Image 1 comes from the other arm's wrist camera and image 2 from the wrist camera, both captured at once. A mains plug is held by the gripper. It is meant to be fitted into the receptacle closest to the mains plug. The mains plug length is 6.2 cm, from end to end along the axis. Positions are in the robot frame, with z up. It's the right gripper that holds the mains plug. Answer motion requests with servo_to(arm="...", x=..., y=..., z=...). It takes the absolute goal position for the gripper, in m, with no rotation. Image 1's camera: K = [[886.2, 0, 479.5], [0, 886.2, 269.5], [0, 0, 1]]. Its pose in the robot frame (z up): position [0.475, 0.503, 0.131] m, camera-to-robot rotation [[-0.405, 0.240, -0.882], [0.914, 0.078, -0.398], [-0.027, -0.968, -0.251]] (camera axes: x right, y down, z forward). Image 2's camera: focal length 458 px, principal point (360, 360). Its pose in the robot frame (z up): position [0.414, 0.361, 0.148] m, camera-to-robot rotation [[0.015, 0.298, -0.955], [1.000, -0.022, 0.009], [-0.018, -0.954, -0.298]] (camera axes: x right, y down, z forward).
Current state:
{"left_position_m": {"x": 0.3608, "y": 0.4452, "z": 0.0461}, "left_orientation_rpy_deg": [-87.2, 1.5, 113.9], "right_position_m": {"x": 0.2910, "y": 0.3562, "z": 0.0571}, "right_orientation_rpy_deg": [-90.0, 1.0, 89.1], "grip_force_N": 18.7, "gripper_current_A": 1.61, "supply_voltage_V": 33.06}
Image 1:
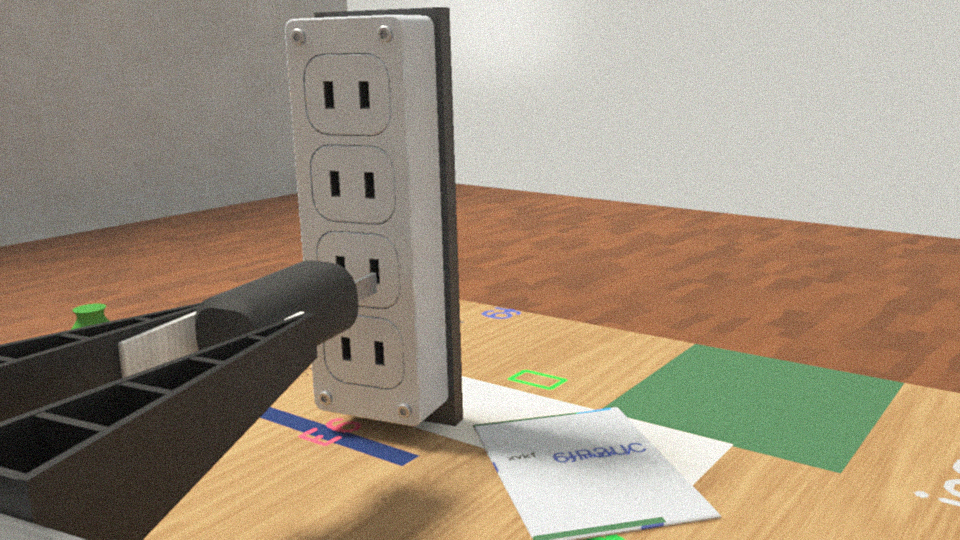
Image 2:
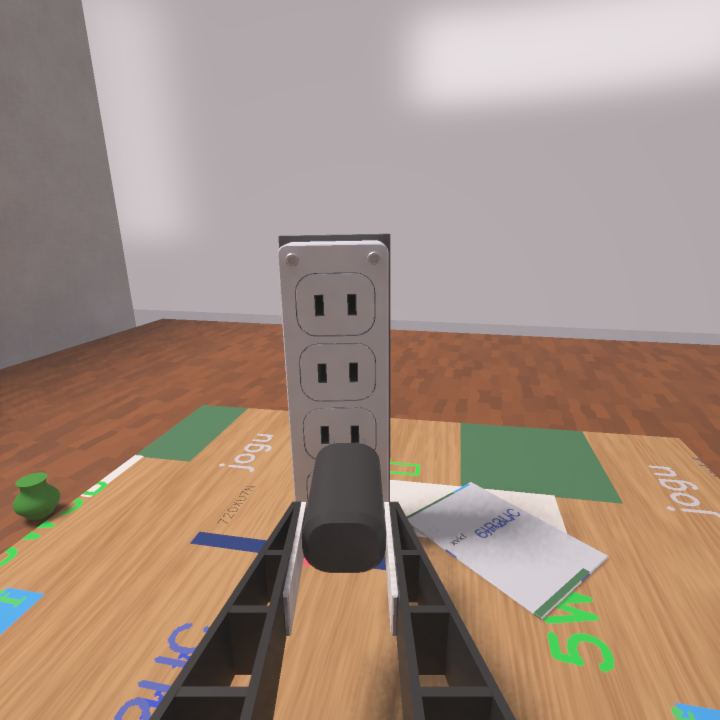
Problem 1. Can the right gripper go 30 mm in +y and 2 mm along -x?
servo_to(arm="right", x=0.2890, y=0.3862, z=0.0571)
